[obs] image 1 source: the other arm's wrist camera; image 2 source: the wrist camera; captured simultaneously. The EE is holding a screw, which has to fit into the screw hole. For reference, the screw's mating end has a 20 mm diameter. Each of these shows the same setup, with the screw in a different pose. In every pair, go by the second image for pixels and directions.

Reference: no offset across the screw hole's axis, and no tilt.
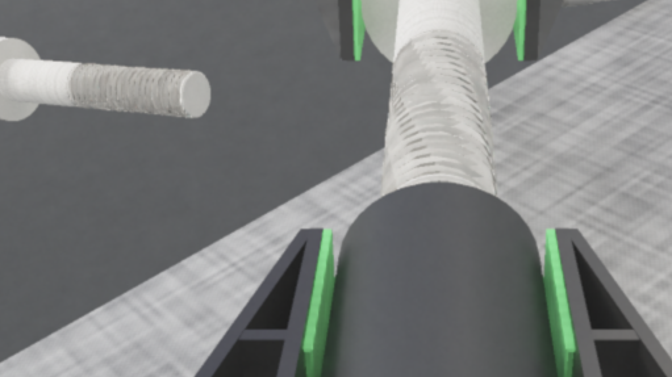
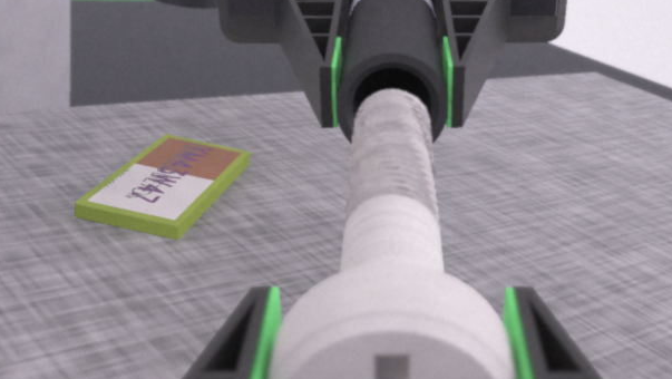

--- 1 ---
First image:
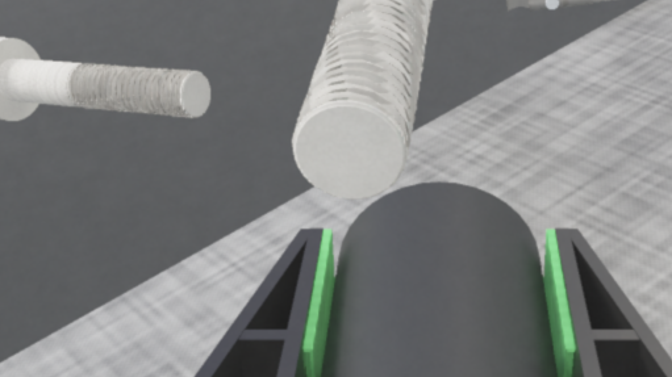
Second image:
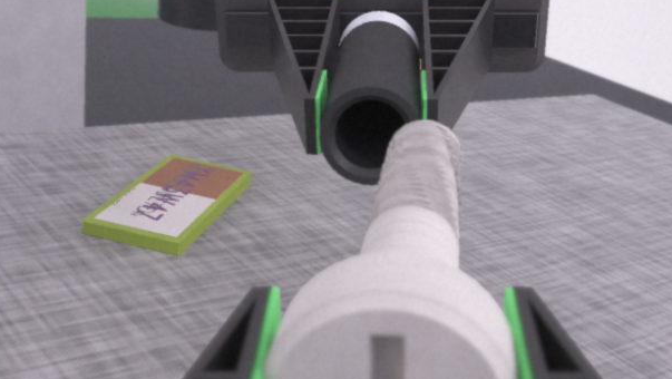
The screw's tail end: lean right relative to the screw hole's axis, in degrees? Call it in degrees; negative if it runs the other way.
-4
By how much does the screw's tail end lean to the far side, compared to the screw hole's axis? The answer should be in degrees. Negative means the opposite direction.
-4
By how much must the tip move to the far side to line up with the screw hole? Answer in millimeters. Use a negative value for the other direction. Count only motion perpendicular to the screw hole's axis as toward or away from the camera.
6
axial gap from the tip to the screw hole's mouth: 28 mm

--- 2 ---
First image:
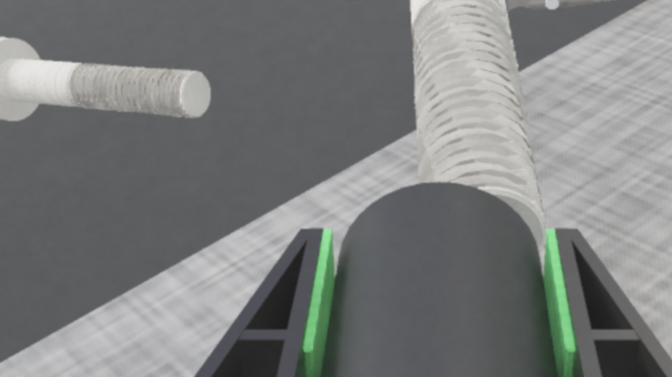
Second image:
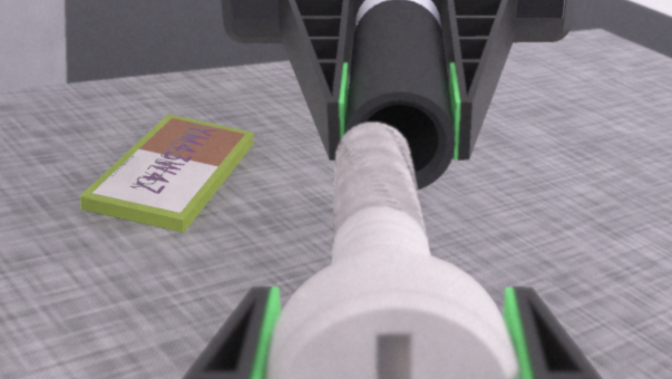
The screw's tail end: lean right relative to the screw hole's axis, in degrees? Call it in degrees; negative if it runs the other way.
2
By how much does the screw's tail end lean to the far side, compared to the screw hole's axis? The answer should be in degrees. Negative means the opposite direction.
-10
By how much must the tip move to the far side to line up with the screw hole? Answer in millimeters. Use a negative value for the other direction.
0
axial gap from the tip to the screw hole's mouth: 8 mm
